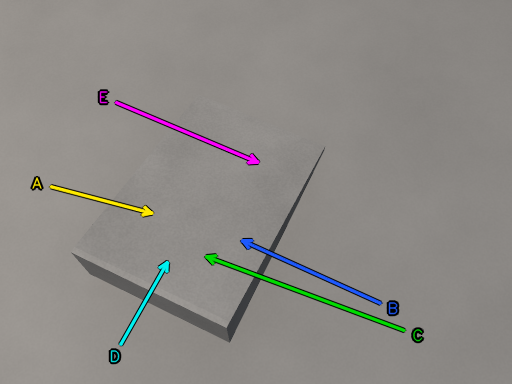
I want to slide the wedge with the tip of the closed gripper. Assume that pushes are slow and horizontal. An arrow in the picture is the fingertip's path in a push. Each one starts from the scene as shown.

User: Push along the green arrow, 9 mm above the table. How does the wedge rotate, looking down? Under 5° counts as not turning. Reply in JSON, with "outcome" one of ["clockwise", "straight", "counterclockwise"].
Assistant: {"outcome": "clockwise"}

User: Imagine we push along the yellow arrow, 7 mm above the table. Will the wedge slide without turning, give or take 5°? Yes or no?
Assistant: Yes

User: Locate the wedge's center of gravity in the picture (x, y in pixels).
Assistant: (197, 224)

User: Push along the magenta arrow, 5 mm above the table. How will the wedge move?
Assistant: It slides, and turns clockwise by about 45° (seen from above).
